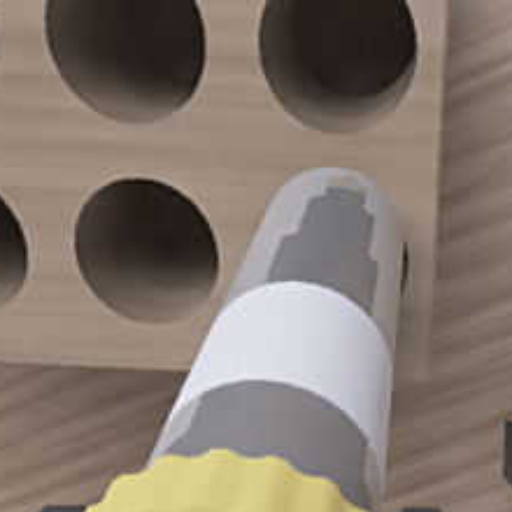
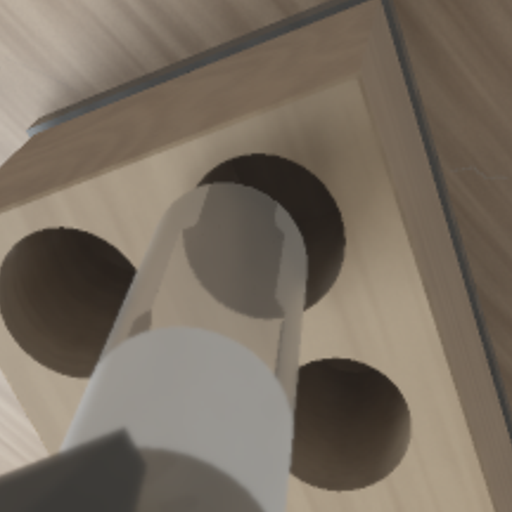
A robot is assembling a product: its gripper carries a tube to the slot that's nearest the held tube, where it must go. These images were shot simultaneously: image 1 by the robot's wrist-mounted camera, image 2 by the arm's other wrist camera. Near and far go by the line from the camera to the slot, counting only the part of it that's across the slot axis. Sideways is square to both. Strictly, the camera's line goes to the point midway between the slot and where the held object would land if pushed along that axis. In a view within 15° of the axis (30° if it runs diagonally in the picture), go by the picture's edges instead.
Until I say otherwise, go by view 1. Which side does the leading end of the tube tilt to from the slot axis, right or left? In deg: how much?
right, 0.7°

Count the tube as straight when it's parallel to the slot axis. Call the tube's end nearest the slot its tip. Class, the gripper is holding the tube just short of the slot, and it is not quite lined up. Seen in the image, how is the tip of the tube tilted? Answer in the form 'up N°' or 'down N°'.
up 3.7°

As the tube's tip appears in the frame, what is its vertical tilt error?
Tip tilted up

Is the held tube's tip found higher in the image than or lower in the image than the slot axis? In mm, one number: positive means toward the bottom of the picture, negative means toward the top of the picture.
-6.1

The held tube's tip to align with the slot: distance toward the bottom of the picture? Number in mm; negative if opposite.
6.1
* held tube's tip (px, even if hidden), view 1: (334, 239)
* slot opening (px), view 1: (337, 263)
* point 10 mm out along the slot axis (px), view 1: (333, 276)
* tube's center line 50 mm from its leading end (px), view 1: (308, 334)
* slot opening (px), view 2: (264, 240)
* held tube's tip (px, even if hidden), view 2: (229, 262)
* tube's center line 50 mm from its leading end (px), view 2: (200, 378)
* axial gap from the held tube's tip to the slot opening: 5.6 mm
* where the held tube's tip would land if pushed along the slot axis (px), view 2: (234, 251)
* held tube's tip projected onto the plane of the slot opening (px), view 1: (336, 233)

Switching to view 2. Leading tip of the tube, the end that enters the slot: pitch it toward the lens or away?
Toward the lens

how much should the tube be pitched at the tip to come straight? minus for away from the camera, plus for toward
+2.2°
